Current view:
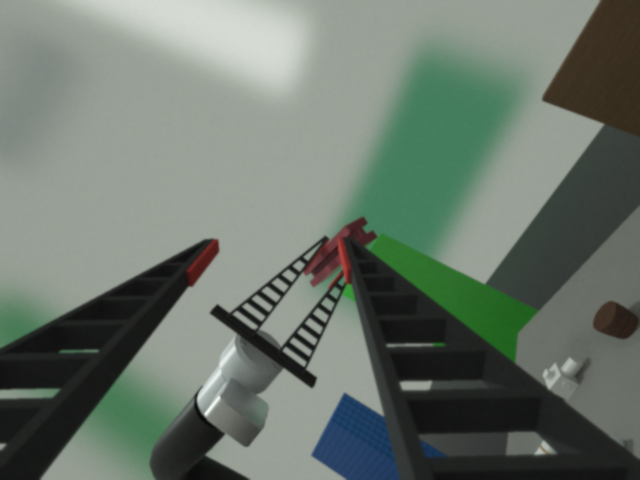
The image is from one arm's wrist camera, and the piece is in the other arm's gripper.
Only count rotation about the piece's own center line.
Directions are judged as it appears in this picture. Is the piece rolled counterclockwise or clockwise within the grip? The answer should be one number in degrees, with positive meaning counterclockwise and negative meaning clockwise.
-22.1
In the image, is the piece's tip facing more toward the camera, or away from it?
toward
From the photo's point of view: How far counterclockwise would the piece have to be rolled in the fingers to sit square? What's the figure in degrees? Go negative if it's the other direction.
22.1
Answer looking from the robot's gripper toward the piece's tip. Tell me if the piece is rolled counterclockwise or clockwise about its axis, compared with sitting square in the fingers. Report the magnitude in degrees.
22.1 deg counterclockwise
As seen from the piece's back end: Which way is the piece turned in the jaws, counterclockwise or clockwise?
counterclockwise
